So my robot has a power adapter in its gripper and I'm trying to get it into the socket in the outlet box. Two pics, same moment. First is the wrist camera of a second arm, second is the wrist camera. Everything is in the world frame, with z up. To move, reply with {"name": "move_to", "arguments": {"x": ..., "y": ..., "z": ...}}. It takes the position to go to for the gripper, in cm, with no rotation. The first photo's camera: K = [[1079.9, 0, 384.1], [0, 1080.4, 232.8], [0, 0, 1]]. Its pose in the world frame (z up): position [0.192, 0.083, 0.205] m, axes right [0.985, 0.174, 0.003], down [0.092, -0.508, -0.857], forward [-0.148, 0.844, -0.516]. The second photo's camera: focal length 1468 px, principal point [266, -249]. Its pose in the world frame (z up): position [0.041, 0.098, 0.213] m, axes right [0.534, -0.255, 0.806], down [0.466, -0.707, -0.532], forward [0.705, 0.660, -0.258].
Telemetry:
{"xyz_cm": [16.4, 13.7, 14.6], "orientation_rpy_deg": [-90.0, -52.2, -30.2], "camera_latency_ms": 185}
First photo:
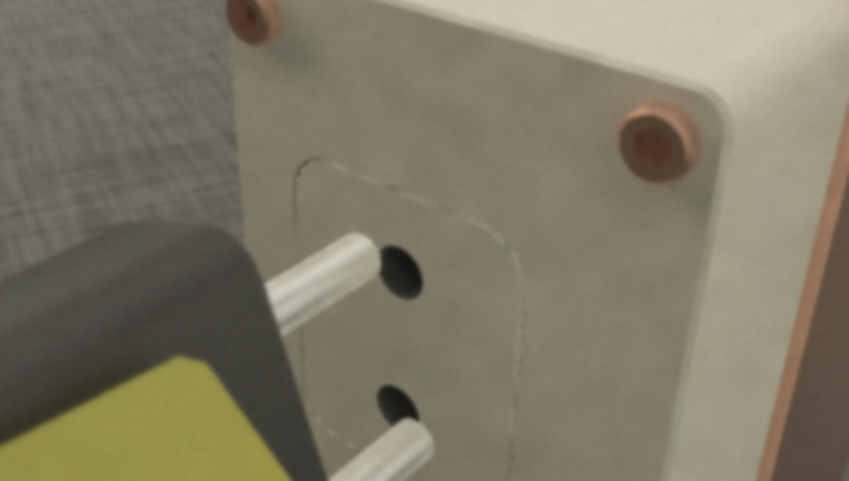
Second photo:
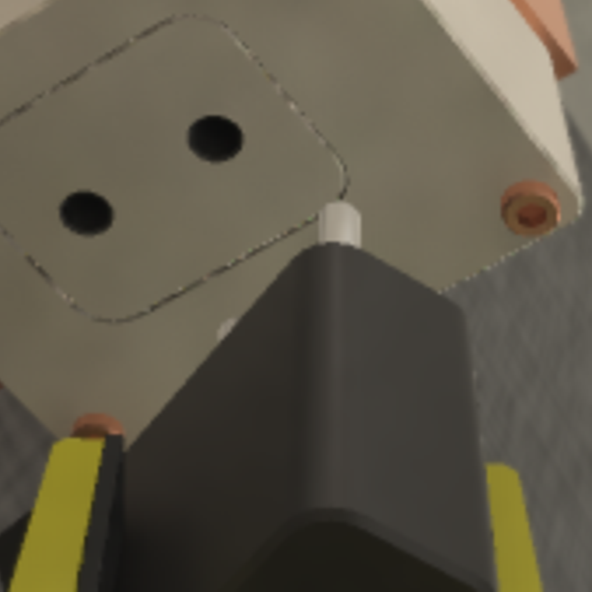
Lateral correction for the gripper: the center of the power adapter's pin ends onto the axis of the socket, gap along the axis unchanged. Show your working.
Now at [16.4, 13.7, 14.6]
Move by [-0.9, 0.5, -1.3]
x: 16.4 - 0.9 = 15.5
y: 13.7 + 0.5 = 14.2
z: 14.6 - 1.3 = 13.3
Answer: {"name": "move_to", "arguments": {"x": 15.5, "y": 14.2, "z": 13.3}}
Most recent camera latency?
185 ms
